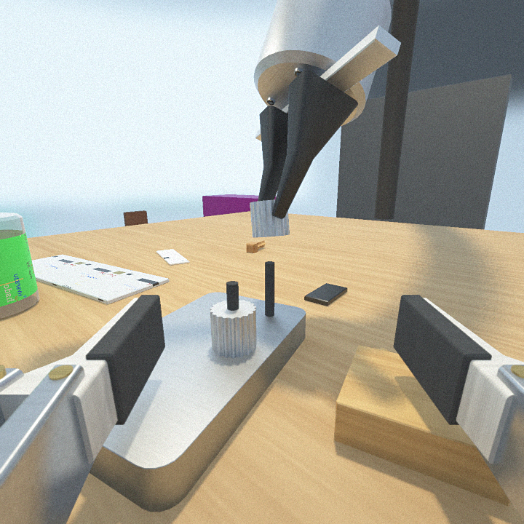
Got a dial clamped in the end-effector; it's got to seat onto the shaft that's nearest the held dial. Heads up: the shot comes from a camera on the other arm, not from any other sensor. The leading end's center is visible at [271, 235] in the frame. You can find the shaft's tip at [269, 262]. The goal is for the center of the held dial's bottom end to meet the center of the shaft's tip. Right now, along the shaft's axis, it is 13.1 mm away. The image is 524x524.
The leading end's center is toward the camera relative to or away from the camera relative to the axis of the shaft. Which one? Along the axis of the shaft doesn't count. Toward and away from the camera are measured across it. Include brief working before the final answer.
Leading end at [271, 235], shaft at [269, 262]
Gap along the axis ≈ 13.1 mm
Pushed straight on, it lands at [271, 259]
Its miss has a component of 3.4 px away from the camera
Scale that way ≈ 0.48 px/mm
Offset = 3.4 / 0.48 = 7.1 mm
Answer: away
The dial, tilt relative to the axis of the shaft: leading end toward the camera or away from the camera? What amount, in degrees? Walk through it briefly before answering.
If it were straight, the dial would be seen about 80° from end-on
It's seen about 88° from end-on
Its back end leans 88 - 80 = 8° away from the camera, so its leading end points toward the camera
Answer: toward, 8°
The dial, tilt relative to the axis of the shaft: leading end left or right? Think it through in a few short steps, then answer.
Leading end at [271, 235]
10 mm back along its center line: [269, 217]
If it were straight, that would be at [271, 217]
The difference has a component of 1.3 px left
At about 1.85 px/mm, that's 1.3 / 1.85 = 0.7 mm
Its back end leans asin(0.7 / 10) = 4° that way, so its leading end points right
Answer: right
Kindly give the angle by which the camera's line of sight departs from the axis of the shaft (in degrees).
75°
